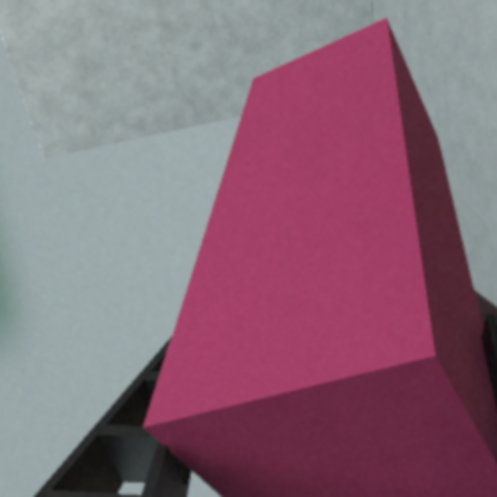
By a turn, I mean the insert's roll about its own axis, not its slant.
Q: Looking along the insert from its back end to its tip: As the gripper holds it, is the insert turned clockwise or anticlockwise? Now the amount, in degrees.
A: Anticlockwise, 24 degrees
